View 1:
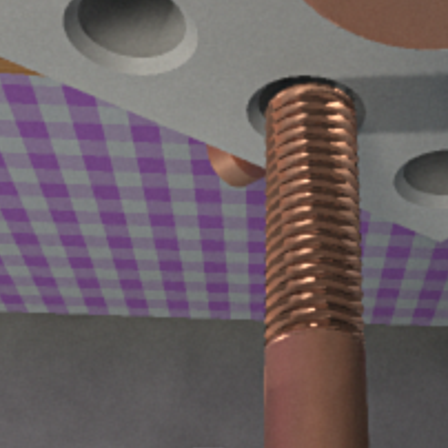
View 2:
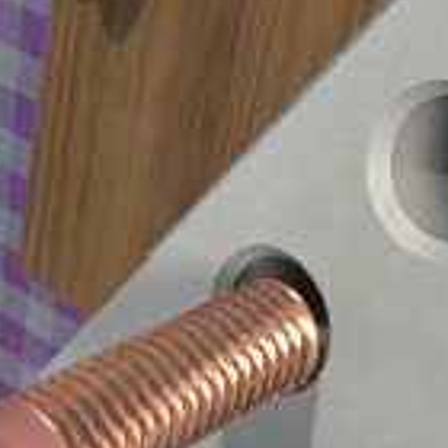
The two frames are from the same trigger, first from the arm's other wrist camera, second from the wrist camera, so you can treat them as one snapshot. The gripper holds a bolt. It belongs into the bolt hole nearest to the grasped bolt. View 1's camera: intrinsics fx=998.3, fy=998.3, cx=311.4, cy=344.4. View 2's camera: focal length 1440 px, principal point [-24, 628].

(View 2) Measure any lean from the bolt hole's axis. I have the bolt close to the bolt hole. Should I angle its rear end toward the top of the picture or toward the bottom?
Top
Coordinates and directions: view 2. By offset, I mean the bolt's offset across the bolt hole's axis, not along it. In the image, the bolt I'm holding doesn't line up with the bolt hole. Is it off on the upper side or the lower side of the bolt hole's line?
lower
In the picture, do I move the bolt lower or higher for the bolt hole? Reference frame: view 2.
Move it higher in the picture.
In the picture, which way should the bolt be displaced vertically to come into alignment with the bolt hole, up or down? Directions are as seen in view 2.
Up
